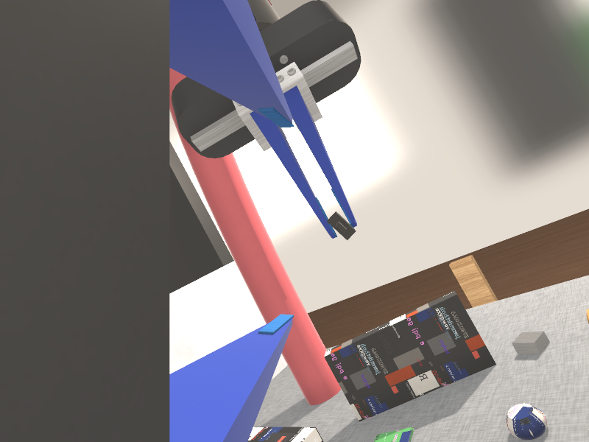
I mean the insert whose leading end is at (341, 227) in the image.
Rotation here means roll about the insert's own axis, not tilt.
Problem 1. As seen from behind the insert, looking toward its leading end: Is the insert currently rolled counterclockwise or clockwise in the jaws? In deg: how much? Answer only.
18 deg clockwise
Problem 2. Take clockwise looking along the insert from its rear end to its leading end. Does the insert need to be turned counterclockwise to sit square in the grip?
yes
